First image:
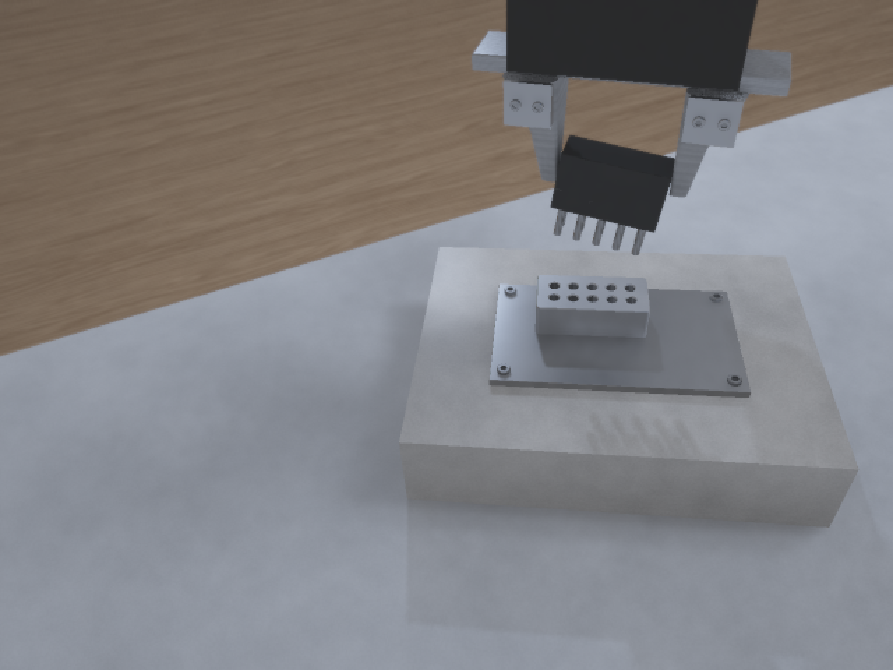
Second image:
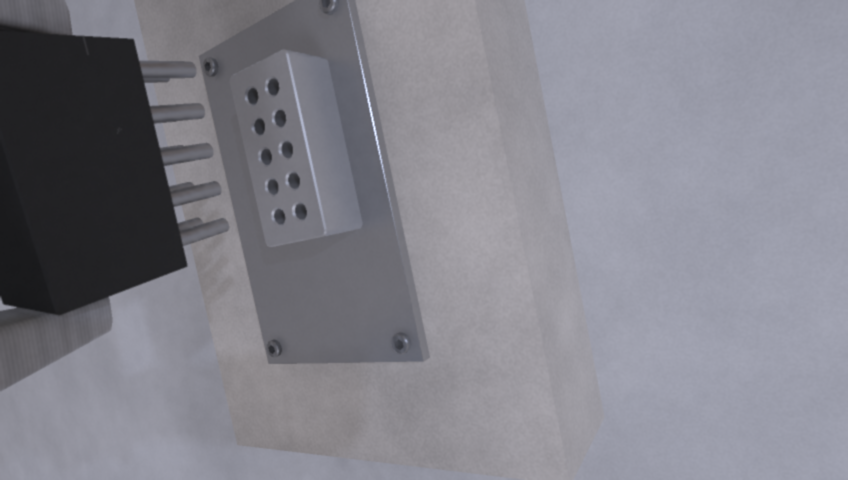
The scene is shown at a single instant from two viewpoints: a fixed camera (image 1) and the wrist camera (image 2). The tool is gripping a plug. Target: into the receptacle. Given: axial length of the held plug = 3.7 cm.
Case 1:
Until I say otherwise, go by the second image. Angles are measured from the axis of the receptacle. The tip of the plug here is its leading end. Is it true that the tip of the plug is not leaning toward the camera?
Yes
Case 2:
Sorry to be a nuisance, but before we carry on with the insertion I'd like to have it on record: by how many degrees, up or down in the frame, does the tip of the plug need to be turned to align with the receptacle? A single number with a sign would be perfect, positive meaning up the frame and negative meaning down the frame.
-7°
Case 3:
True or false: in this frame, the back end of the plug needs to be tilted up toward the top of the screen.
True
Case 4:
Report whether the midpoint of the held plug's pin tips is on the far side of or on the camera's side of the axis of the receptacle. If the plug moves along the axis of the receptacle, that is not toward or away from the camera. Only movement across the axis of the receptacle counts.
camera's side
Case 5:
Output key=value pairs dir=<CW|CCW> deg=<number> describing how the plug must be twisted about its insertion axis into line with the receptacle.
dir=CCW deg=11
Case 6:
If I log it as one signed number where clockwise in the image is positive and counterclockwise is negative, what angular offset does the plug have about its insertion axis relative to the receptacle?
11°
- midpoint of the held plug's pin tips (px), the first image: (597,238)
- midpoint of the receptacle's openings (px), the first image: (592,292)
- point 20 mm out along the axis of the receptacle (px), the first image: (596,254)
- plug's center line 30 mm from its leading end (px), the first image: (614,172)
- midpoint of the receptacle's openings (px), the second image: (275,153)
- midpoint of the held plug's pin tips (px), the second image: (195,151)
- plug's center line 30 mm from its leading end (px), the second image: (39,176)
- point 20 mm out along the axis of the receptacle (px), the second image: (206,154)
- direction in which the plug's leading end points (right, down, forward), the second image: [0.46, -0.28, 0.84]
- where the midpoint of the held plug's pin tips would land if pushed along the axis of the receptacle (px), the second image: (285,150)
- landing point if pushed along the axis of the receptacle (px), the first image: (592,287)
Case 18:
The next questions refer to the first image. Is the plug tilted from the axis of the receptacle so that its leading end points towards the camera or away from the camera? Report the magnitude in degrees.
towards, 3 degrees
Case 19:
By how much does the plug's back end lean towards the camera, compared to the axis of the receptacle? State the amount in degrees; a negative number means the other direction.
-3
